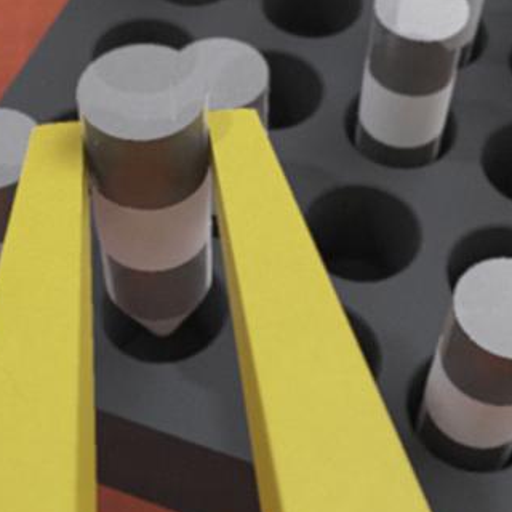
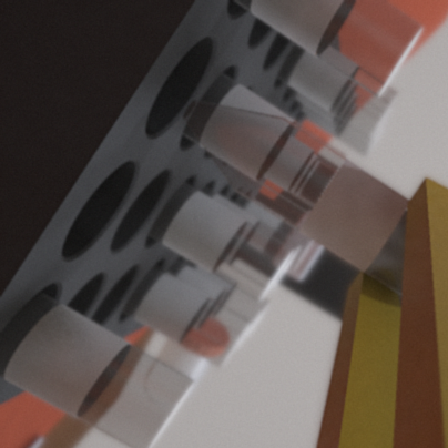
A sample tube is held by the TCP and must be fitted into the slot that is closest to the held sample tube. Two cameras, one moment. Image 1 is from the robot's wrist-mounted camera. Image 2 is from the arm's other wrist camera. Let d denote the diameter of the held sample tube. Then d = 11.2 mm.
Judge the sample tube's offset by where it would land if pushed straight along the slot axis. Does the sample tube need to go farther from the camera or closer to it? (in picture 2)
Farther from the camera, by 4.0 mm.

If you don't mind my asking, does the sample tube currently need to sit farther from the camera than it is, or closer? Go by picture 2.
farther

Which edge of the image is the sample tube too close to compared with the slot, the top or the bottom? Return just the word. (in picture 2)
bottom

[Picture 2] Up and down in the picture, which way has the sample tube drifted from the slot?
Down

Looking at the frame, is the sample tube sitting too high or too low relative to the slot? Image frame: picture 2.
Too low
